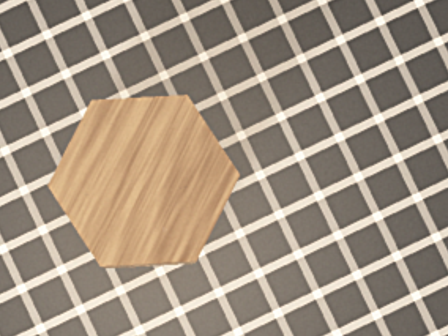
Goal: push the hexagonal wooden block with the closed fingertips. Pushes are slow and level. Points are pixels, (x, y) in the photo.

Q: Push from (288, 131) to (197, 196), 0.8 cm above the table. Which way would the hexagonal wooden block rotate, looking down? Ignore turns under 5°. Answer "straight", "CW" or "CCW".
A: CW
